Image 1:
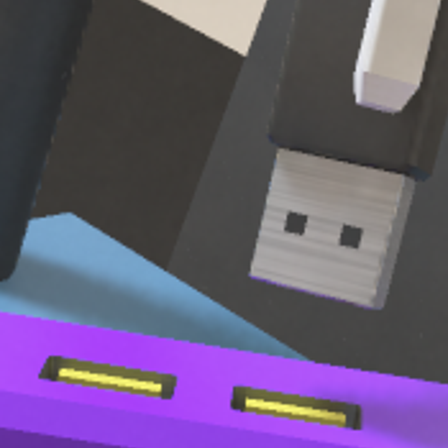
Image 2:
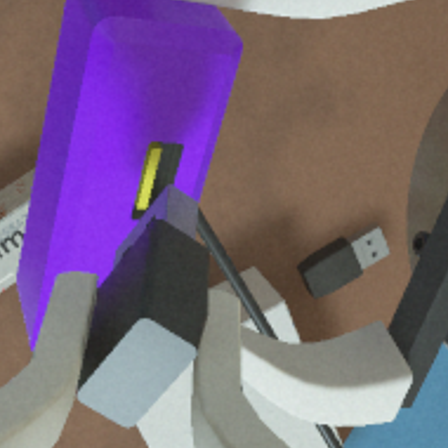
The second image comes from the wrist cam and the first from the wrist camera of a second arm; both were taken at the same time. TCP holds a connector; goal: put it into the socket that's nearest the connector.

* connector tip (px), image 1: (315, 293)
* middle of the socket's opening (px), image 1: (297, 407)
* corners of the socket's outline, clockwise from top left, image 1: (233, 384), (361, 404), (362, 431), (229, 409)
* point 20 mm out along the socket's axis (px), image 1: (336, 203)
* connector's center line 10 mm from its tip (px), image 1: (342, 184)
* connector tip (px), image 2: (156, 226)
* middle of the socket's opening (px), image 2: (156, 182)
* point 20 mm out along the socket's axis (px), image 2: (198, 272)
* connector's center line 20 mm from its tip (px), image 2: (144, 312)
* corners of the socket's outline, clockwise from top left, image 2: (149, 141), (184, 143), (163, 221), (129, 220)
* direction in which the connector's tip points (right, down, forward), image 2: [0.03, -0.47, 0.88]
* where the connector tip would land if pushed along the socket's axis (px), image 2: (137, 182)
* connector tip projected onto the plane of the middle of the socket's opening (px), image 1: (296, 393)

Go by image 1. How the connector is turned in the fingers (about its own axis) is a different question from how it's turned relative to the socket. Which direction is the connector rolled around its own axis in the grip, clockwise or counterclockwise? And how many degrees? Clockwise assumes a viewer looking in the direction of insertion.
28.1° clockwise

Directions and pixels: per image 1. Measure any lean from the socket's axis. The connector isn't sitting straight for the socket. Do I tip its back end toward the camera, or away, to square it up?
Toward

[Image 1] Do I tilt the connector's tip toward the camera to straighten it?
No.

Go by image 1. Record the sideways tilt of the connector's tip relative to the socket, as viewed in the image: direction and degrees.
Left, 2.7°

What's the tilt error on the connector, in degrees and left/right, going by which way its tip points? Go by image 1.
2.7° left

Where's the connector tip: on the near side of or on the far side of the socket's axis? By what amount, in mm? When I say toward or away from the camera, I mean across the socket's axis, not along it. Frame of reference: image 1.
2.8 mm to the far side

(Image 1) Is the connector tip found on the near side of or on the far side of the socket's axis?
far side

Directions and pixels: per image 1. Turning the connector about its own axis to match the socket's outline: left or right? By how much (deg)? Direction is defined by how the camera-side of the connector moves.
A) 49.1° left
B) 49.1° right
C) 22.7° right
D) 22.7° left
C
